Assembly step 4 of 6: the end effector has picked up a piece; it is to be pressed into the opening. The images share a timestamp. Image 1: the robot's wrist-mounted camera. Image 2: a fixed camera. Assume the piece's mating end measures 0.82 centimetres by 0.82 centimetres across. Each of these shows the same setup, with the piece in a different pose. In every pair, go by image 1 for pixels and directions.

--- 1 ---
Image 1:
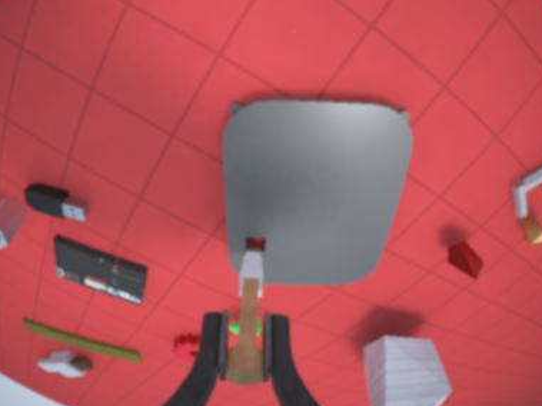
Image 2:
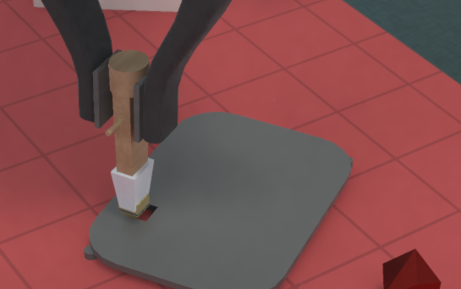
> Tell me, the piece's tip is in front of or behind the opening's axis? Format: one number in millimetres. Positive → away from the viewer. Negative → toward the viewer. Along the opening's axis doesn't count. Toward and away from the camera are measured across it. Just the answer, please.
3.7
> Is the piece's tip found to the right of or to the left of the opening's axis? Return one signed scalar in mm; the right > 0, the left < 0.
-0.7
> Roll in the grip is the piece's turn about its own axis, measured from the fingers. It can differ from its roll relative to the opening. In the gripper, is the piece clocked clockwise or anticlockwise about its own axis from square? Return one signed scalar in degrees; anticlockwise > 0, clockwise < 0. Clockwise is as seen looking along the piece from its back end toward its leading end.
0
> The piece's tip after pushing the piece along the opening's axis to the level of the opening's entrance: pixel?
[253, 250]

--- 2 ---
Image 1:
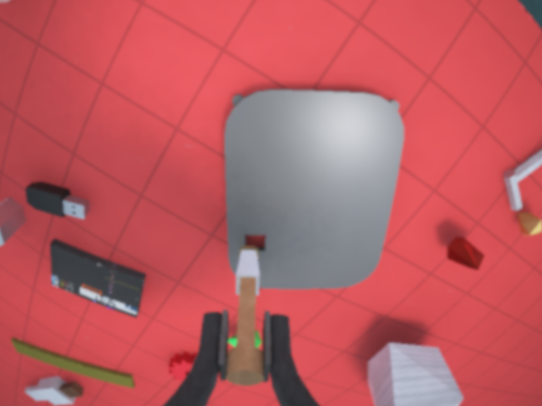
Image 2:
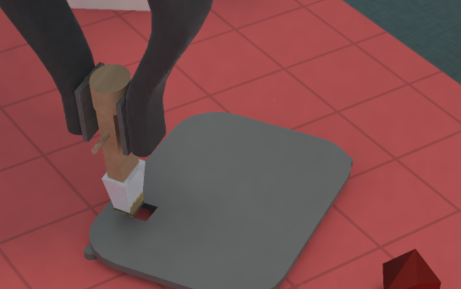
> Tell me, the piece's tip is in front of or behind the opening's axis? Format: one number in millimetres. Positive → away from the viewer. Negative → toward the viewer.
3.1
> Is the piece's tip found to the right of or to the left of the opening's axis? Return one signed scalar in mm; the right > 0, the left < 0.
-2.9
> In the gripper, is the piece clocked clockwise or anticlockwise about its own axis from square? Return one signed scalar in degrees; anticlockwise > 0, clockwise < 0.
0
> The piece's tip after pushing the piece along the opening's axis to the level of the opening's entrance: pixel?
[248, 247]
